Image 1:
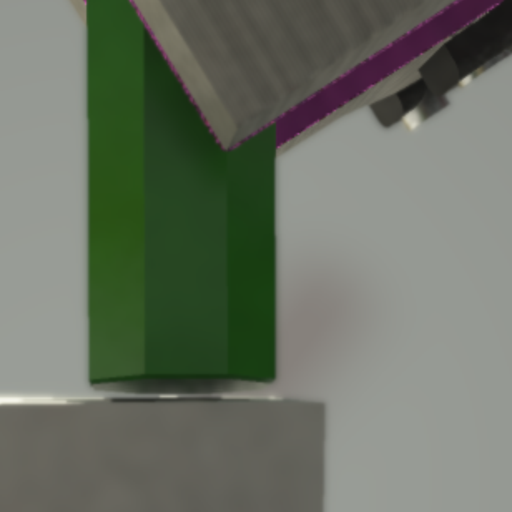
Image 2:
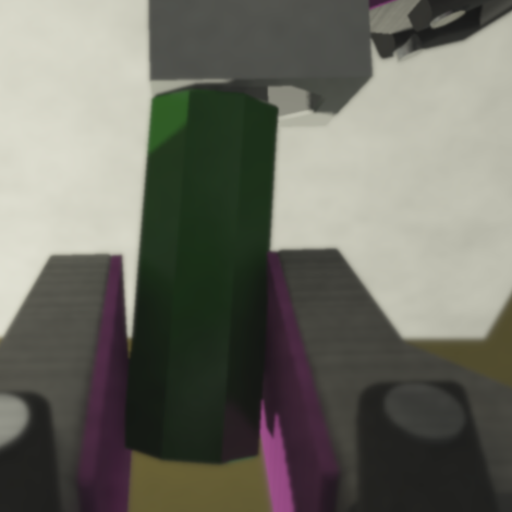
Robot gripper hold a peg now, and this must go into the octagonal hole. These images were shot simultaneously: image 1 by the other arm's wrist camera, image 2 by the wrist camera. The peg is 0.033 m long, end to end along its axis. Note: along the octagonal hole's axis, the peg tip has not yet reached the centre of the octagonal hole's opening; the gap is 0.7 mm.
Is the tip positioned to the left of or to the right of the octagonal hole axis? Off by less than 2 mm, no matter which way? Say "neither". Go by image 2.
Left
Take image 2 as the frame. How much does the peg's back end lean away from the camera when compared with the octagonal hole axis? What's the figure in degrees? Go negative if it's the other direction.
0
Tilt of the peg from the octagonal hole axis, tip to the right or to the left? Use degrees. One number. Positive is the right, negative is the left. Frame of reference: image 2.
+6
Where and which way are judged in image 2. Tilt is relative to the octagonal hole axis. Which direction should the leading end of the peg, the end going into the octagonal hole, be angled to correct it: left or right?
left
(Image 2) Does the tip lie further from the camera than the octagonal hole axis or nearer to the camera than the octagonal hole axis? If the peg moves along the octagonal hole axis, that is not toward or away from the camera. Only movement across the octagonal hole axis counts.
Nearer
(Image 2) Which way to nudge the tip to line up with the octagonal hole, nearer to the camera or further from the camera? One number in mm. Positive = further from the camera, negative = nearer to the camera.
+3
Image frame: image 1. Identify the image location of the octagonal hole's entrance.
x=135, y=399
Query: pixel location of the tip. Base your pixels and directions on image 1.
x=180, y=387
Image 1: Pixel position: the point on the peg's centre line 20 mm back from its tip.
x=178, y=96
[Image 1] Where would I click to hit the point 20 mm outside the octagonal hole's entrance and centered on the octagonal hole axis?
x=135, y=81
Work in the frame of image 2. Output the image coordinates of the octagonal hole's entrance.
x=250, y=106
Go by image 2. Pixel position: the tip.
x=213, y=107
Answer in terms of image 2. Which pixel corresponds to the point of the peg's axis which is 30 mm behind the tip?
x=192, y=412
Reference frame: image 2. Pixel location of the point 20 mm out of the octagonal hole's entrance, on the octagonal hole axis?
x=257, y=297
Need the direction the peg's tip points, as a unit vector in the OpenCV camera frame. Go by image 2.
[0.07, -0.99, 0.14]
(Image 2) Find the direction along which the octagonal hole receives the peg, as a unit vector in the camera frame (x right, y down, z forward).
[-0.02, -0.99, 0.14]
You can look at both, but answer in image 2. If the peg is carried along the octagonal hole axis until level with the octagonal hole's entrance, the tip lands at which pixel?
x=213, y=100
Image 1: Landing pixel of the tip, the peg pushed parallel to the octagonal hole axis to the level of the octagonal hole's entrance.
x=180, y=398
